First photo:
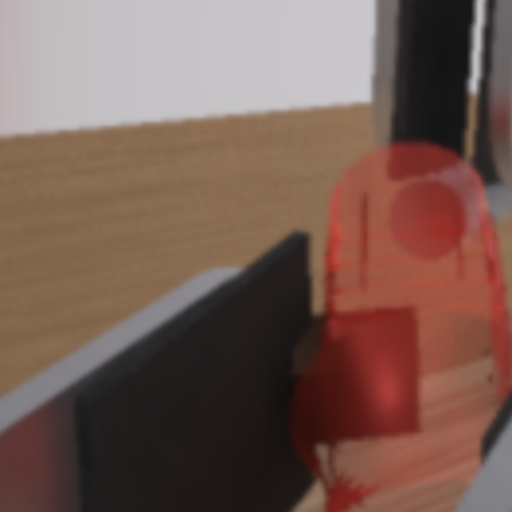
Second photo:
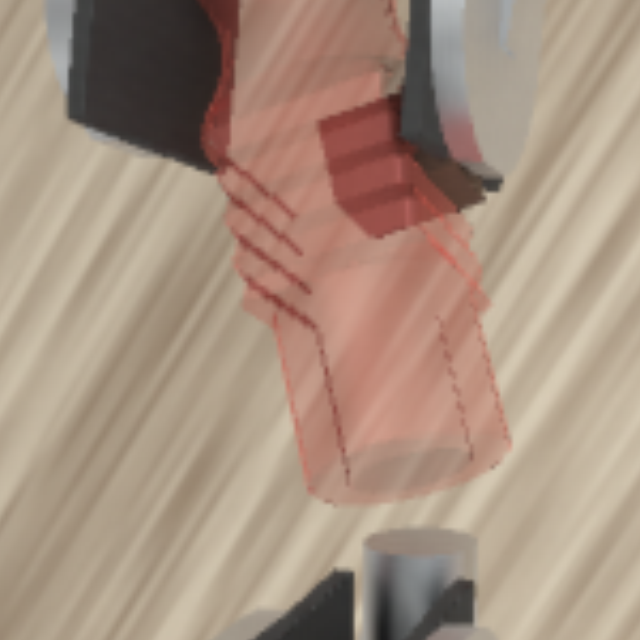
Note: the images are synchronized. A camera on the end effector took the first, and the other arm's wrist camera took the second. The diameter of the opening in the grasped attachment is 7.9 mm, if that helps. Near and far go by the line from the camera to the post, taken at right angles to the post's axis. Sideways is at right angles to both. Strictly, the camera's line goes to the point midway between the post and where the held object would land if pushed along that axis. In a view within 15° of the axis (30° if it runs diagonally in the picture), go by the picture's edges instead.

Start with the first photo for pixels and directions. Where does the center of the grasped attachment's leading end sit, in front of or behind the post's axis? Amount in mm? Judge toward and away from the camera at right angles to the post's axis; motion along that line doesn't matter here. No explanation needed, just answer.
1 mm in front

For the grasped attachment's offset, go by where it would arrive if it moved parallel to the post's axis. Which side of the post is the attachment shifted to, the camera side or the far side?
The camera side, 1 mm.

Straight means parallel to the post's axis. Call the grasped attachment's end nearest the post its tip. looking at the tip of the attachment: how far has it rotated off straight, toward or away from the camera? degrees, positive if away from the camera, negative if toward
+8.9°

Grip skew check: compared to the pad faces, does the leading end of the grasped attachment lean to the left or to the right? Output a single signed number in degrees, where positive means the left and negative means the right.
21.8

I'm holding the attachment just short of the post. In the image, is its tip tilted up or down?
Up

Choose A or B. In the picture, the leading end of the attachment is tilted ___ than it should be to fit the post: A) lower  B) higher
B
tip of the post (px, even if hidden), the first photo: (427, 219)
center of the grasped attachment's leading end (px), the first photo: (409, 206)
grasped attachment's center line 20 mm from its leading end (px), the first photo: (418, 357)
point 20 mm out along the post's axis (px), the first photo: (334, 267)
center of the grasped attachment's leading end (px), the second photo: (412, 471)
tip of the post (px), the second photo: (421, 541)
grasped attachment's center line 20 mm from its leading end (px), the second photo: (349, 197)
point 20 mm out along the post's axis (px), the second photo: (429, 235)
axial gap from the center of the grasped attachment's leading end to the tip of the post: 5 mm
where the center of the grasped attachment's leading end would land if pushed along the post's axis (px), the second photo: (410, 549)
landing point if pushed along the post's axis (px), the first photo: (429, 196)
